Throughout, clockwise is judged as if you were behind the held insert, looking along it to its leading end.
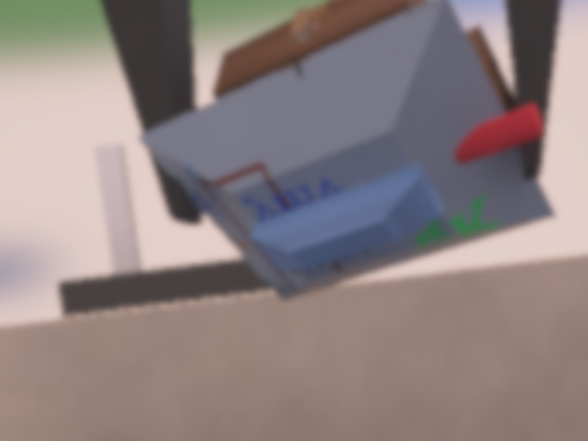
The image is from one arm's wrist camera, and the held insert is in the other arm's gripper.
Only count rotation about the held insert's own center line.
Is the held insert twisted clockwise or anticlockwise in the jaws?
Clockwise
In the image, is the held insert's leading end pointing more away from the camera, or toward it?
Toward
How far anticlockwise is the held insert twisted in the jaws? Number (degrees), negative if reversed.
-15.2
